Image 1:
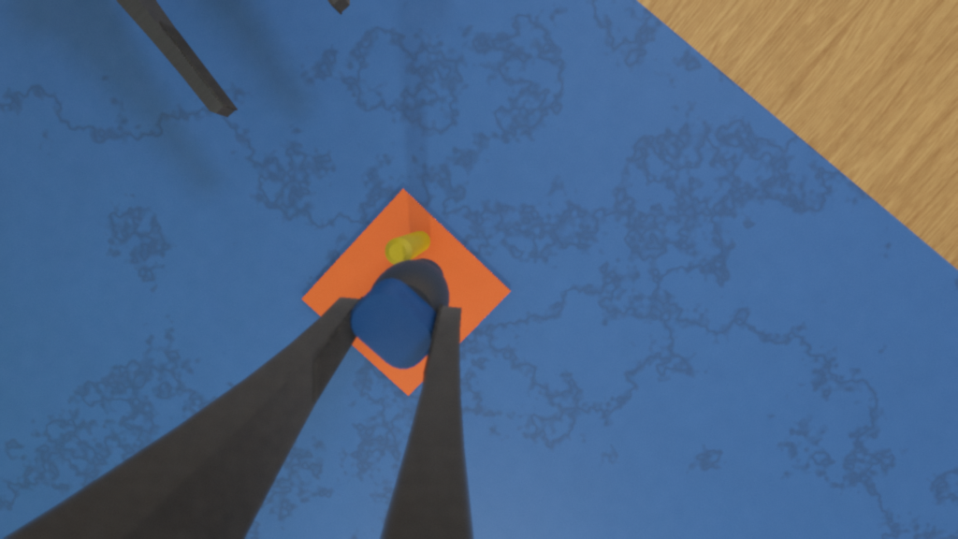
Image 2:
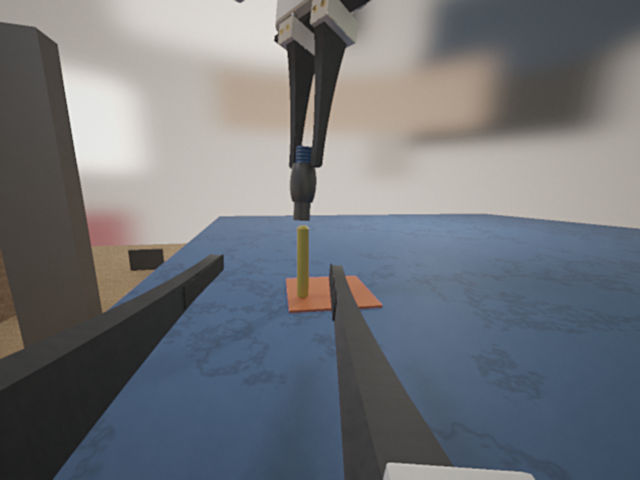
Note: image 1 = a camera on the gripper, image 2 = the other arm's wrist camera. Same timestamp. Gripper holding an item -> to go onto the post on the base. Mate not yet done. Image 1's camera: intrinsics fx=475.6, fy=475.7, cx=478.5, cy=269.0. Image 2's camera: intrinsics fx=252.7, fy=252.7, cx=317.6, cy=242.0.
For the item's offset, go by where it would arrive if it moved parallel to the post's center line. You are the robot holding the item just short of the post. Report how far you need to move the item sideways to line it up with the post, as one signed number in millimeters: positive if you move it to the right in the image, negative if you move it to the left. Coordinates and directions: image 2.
+1.3 mm

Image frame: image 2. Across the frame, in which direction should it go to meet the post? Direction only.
right

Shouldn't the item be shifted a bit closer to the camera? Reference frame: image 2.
Yes

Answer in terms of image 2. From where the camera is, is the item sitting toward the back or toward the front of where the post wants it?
back

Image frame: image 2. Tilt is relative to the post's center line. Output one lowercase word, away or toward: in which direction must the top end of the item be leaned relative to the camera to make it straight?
toward
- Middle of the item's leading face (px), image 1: (423, 278)
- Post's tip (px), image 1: (397, 251)
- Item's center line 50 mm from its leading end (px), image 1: (399, 317)
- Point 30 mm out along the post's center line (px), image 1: (380, 260)
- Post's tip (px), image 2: (302, 225)
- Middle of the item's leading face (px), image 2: (301, 220)
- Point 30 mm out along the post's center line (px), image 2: (303, 189)
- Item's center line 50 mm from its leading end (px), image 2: (304, 162)
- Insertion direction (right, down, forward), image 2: [-0.01, 0.98, 0.20]
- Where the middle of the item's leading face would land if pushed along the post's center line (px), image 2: (301, 223)
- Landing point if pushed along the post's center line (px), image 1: (424, 277)
